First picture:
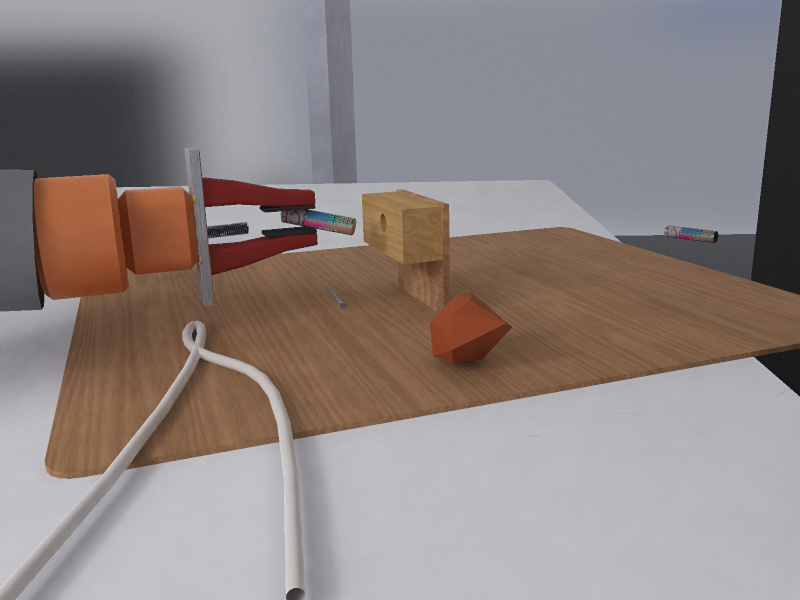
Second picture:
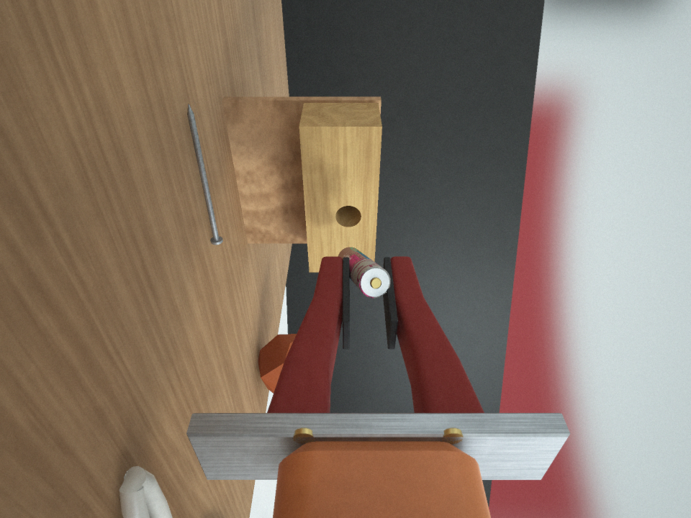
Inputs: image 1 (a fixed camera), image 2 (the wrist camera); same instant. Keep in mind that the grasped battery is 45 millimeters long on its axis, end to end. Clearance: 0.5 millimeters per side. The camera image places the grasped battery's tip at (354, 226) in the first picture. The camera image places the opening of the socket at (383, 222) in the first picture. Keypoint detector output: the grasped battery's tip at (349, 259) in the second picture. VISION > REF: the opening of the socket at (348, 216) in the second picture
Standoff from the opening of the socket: 20.9 mm
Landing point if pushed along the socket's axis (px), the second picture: (349, 229)
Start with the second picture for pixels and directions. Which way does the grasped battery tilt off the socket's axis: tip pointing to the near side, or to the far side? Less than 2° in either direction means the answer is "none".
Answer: Far side
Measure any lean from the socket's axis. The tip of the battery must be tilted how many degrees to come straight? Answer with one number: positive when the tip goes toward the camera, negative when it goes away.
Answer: +30°
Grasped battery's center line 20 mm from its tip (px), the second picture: (359, 268)
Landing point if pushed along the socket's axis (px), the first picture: (387, 224)
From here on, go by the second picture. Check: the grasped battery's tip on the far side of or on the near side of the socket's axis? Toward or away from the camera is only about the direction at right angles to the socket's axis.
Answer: Far side
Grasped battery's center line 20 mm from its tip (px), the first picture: (321, 220)
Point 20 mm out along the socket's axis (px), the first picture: (352, 225)
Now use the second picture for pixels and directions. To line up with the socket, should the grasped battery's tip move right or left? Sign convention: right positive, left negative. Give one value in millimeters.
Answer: -0.4
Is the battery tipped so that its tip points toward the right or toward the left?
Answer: Its tip points toward the left.
